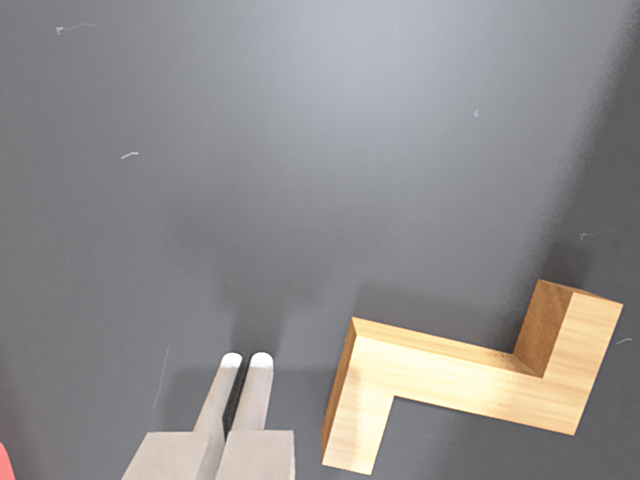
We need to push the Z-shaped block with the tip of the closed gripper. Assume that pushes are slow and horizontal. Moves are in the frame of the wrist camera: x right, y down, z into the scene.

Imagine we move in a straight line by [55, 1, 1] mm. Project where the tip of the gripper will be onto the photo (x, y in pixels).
[381, 368]

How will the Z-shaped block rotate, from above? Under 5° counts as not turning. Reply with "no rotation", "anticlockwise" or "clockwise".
no rotation

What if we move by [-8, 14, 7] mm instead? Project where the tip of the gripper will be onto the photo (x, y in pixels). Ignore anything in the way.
[234, 390]

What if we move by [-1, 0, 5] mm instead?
[248, 361]
